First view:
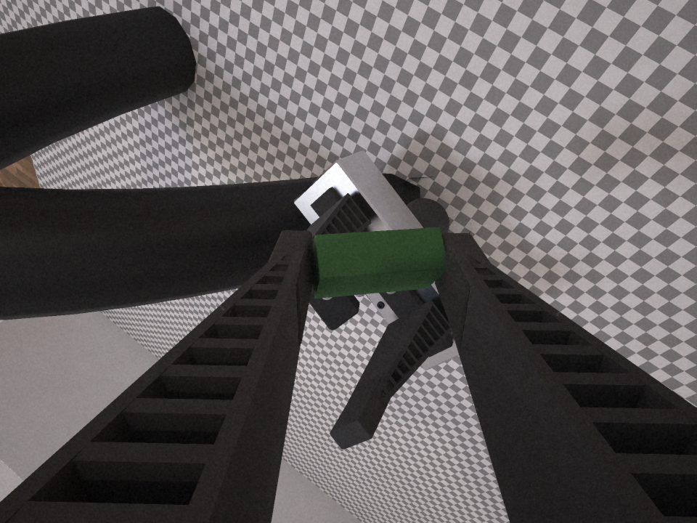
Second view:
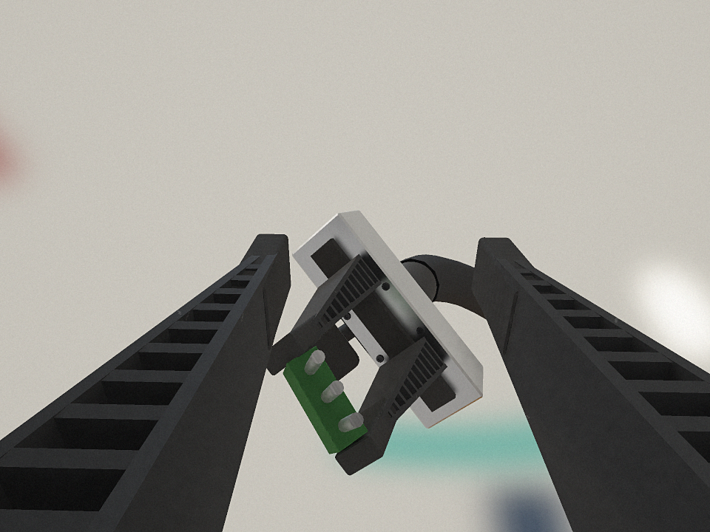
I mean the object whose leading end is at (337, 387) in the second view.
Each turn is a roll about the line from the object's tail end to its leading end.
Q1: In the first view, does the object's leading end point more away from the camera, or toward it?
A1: Away
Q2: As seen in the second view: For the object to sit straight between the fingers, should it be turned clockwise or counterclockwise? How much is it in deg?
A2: 8.7° counterclockwise
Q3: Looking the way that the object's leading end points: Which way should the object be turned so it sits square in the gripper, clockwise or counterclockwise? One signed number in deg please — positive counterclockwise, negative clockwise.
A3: -8.7
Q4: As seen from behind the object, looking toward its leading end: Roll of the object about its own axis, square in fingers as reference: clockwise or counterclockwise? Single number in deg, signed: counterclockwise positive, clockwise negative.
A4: 8.7
